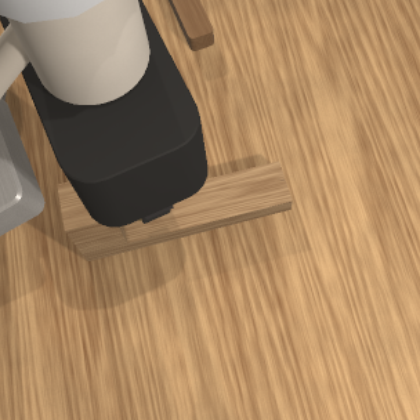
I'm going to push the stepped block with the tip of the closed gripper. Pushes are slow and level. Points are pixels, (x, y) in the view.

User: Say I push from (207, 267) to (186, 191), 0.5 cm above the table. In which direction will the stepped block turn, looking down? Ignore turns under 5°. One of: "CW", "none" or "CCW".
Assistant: CCW

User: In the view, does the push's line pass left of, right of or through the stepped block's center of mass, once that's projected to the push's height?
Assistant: Right of it

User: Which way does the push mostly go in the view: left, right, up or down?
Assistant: up
